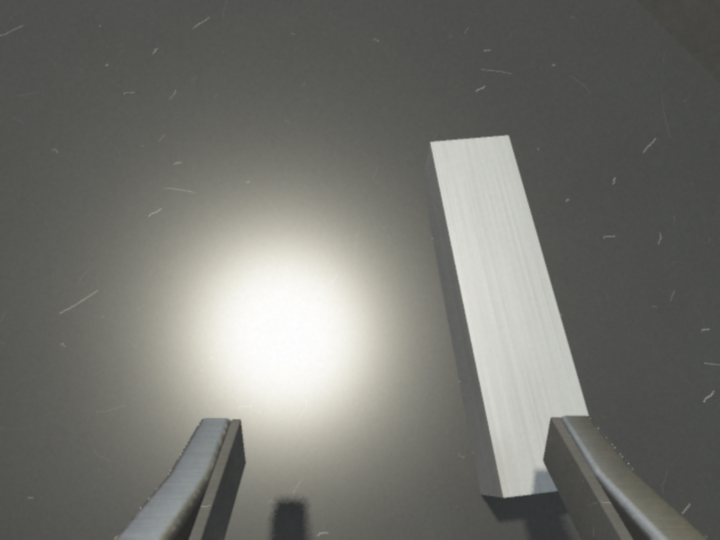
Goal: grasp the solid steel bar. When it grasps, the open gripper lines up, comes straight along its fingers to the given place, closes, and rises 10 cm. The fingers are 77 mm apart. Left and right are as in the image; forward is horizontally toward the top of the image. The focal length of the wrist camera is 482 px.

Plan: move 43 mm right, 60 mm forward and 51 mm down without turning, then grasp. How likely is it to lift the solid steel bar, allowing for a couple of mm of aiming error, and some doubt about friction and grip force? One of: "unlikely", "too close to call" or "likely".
likely

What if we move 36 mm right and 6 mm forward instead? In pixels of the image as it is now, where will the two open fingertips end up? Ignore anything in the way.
(384, 414) and (678, 412)
